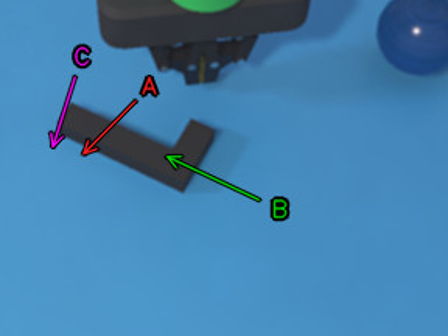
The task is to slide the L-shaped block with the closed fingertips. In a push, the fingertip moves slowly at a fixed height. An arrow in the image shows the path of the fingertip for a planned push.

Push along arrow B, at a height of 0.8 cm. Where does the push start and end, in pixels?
From [259, 199] to [167, 156]

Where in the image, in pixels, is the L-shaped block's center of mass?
[141, 146]

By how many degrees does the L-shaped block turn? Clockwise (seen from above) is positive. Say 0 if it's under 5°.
0
